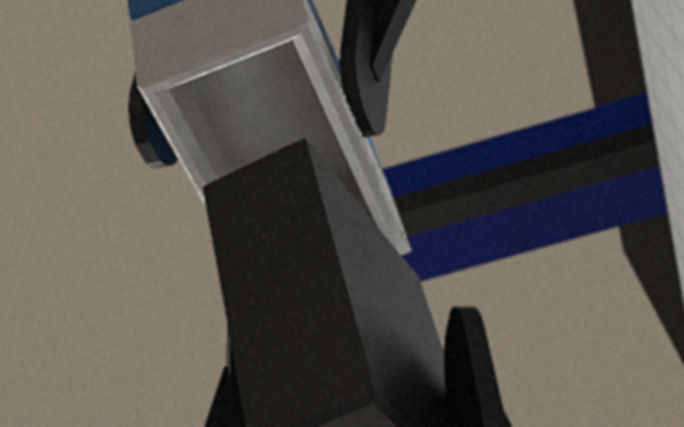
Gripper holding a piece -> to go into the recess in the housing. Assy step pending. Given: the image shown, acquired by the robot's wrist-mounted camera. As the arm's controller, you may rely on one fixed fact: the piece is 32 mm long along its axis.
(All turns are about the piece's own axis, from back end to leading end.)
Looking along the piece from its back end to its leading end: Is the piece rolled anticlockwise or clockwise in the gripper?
Anticlockwise

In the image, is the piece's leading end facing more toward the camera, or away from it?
Away

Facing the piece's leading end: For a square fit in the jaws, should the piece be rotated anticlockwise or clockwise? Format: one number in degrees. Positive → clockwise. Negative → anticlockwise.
-31

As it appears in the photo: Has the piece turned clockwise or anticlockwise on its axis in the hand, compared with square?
Anticlockwise
